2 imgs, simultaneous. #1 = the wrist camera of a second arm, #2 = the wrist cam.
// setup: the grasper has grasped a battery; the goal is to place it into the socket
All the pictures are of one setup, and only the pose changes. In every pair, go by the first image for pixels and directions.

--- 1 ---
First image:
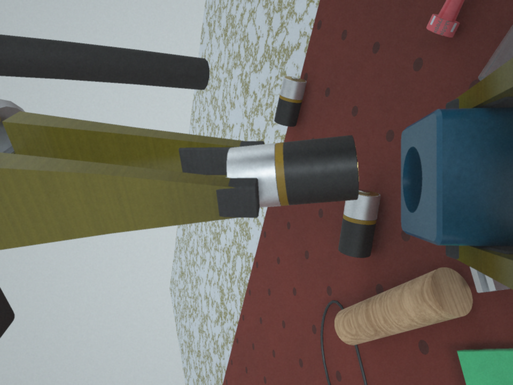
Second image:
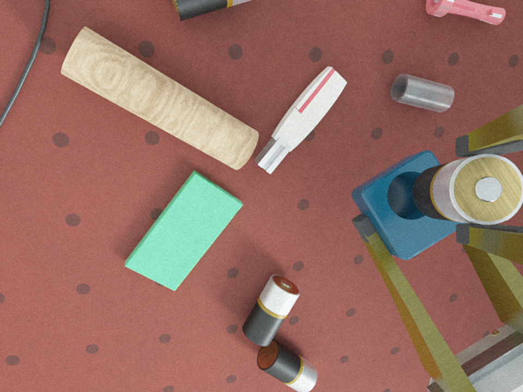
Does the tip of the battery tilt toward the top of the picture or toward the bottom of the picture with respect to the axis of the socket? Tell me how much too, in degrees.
up, 5 degrees
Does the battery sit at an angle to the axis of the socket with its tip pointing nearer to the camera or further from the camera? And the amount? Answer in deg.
nearer, 3 degrees
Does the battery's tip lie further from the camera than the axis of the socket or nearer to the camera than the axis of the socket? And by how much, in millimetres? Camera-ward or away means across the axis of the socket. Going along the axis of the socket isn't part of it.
nearer, 1.6 mm
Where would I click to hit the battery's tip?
[354, 167]
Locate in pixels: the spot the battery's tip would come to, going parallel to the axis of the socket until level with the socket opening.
[413, 167]
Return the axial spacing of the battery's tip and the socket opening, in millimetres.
22.5 mm

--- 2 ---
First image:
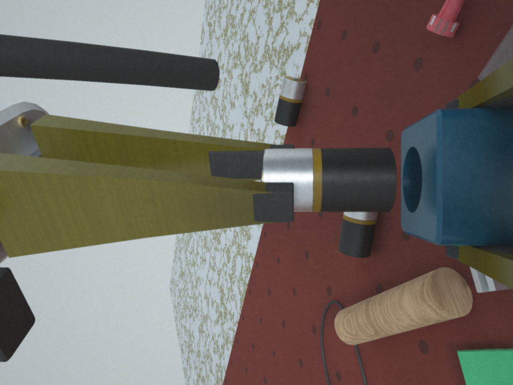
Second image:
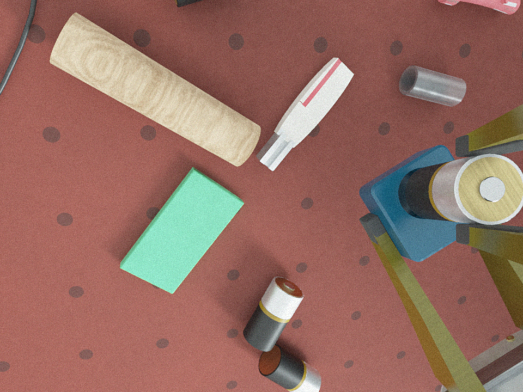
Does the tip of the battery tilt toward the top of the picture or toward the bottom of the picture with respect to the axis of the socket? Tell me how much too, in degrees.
0 degrees
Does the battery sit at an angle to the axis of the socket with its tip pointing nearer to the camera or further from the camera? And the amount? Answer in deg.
0 degrees
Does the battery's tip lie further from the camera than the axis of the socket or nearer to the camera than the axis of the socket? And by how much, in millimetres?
0.0 mm
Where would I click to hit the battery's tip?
[388, 179]
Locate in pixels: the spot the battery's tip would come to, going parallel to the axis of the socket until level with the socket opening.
[411, 179]
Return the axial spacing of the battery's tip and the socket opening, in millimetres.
8.8 mm

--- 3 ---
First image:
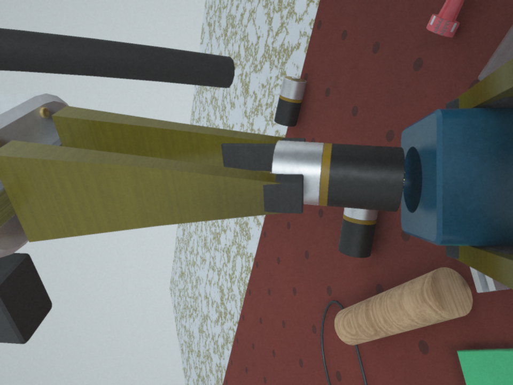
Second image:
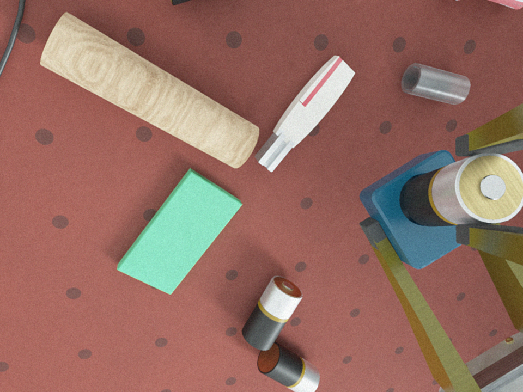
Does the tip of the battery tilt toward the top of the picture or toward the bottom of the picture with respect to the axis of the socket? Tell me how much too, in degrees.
down, 4 degrees
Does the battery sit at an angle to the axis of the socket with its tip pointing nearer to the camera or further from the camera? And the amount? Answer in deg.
nearer, 6 degrees
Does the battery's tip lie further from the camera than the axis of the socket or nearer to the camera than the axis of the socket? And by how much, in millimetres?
nearer, 0.1 mm
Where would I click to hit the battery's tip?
[399, 179]
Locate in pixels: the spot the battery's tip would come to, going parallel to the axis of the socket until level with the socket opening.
[411, 179]
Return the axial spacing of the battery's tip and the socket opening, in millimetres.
4.9 mm

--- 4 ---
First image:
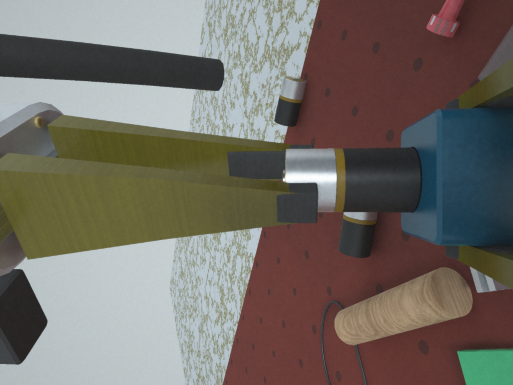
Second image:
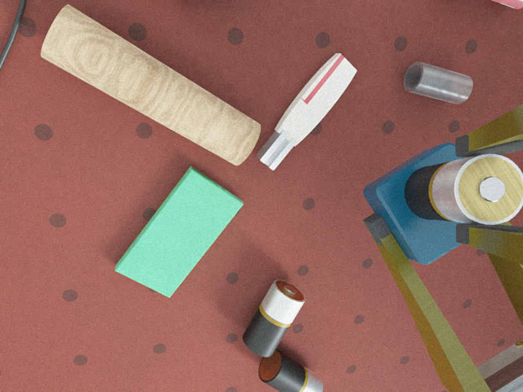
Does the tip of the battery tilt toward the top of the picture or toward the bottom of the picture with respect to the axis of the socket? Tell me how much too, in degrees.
0 degrees
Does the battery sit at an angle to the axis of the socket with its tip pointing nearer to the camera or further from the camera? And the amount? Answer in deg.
0 degrees
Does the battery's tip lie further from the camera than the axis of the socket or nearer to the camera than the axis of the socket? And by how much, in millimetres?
further, 0.1 mm
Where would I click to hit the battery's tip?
[411, 179]
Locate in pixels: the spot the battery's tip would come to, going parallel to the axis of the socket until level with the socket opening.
[411, 179]
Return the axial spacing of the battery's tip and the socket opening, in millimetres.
0.2 mm
